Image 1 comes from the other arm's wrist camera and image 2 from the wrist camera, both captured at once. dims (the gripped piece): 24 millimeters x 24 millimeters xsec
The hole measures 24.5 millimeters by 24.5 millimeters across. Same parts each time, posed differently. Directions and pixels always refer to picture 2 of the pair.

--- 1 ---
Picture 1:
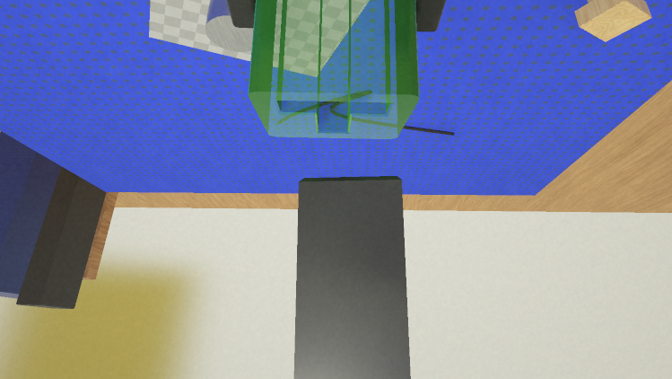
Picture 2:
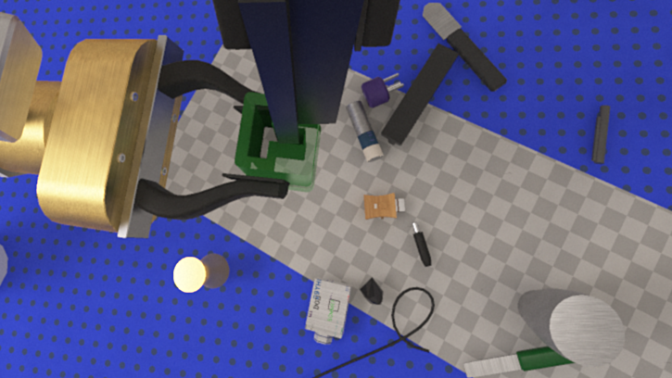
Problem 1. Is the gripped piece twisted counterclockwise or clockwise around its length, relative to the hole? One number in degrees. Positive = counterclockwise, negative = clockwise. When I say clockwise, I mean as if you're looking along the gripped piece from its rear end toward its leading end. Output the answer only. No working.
8
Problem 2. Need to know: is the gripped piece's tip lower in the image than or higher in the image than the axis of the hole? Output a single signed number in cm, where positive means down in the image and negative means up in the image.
-0.40
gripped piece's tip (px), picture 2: (307, 116)
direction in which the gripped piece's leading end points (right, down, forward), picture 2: [0.03, 0.21, 0.98]
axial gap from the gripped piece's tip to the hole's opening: 1.34 cm

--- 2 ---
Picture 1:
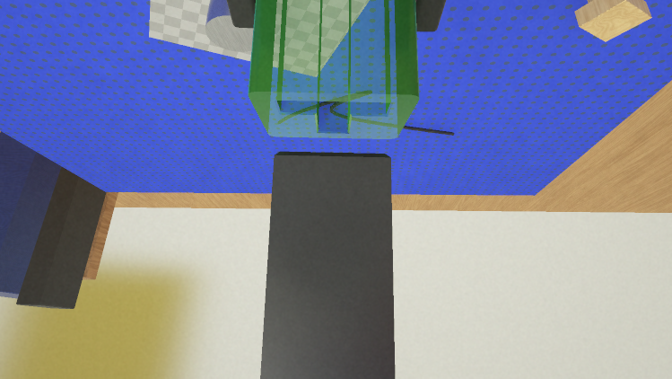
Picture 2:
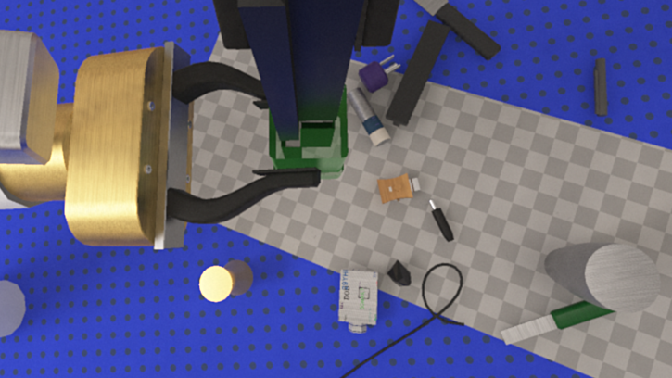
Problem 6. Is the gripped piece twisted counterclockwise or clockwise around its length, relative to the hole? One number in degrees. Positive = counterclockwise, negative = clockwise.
0
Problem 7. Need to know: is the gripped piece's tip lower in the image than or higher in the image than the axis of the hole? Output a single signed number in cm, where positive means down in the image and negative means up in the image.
0.00
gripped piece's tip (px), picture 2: (307, 113)
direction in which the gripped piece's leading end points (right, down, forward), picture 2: [0.03, 0.19, 0.98]
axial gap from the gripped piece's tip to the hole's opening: 1.06 cm

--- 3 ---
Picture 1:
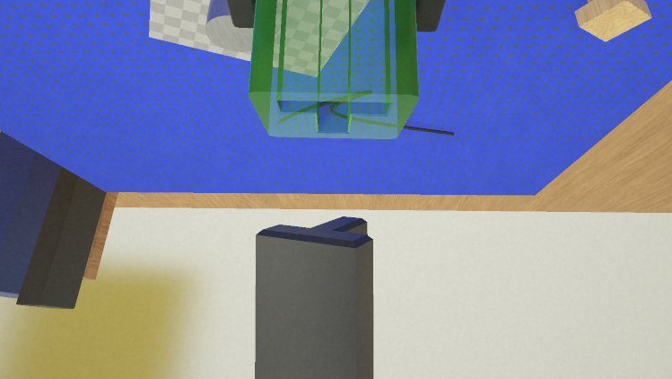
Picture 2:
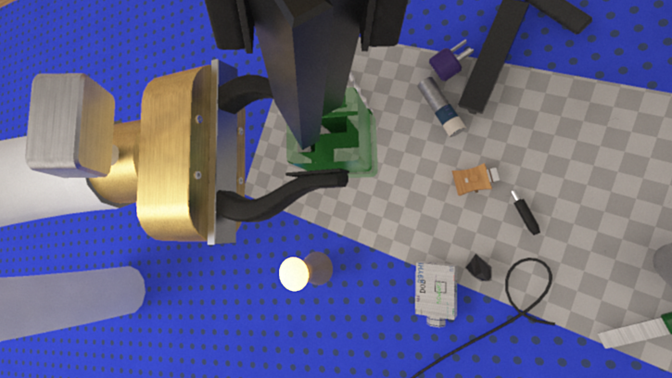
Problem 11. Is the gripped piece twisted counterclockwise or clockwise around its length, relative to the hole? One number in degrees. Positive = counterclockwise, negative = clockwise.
29
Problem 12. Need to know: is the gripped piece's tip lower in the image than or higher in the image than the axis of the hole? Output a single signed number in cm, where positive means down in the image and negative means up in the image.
0.00
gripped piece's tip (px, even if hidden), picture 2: (312, 113)
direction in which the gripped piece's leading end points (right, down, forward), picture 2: [0.03, 0.19, 0.98]
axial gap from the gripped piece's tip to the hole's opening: 2.46 cm

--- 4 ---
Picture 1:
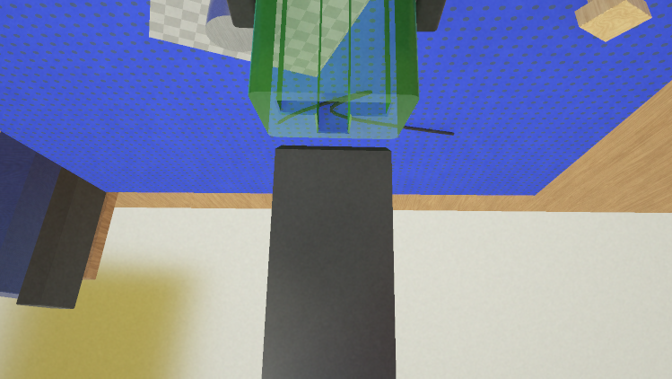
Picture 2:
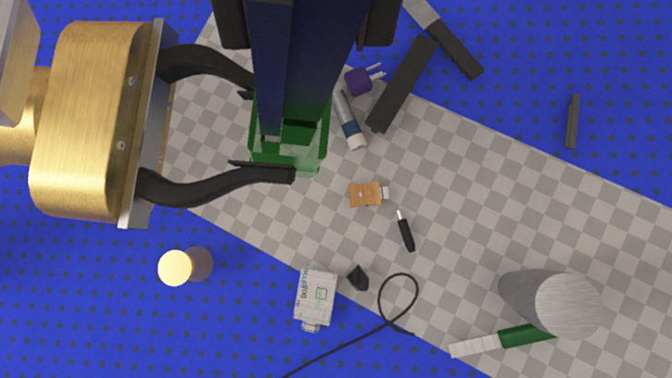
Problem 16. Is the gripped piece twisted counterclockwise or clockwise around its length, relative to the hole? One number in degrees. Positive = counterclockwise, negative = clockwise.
0
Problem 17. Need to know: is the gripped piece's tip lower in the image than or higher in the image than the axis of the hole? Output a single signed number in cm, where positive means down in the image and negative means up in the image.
-0.02
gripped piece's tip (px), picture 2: (291, 111)
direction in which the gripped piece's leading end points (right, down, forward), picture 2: [-0.05, 0.17, 0.98]
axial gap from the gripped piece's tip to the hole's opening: 0.93 cm
